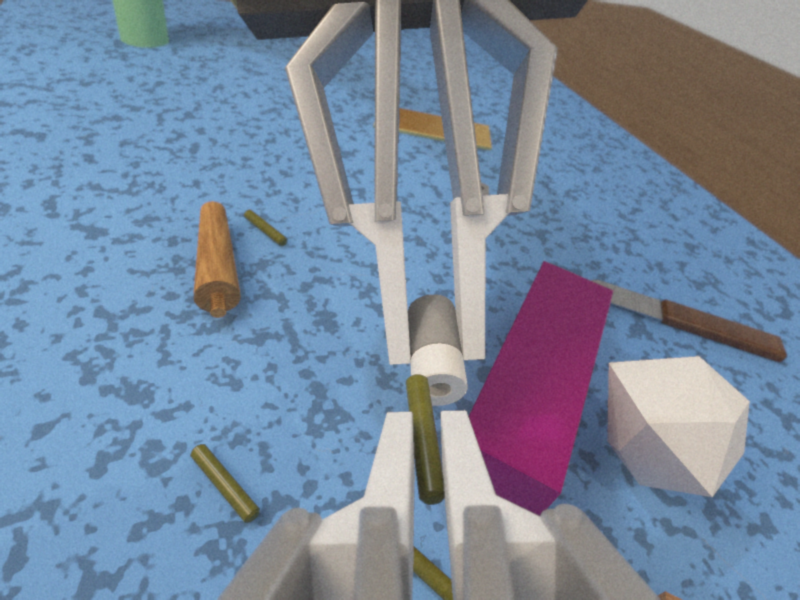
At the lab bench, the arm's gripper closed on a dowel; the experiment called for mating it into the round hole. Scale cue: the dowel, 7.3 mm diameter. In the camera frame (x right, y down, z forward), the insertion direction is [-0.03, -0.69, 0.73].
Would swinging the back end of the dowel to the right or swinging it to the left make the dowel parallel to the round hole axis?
left

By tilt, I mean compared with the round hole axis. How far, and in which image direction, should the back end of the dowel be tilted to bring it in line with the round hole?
3° to the left

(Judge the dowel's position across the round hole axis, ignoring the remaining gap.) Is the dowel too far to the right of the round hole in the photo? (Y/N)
N

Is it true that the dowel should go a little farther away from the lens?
Yes

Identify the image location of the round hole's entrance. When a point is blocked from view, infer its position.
(439, 390)

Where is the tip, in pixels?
(416, 378)

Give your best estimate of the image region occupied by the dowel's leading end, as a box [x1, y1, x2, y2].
[408, 373, 424, 383]

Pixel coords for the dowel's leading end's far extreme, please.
(417, 383)

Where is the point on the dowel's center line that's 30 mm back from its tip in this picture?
(428, 466)

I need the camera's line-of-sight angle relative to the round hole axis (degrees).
54°

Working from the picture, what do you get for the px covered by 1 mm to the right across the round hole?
3.0

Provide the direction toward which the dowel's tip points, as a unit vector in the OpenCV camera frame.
[-0.09, -0.69, 0.72]

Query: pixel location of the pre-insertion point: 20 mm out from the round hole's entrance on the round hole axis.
(446, 445)

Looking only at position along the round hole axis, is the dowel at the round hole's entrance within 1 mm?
yes

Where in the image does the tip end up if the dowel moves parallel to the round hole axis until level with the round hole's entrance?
(416, 378)

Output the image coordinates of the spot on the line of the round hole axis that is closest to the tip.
(440, 391)

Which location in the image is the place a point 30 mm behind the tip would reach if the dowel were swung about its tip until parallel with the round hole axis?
(422, 467)
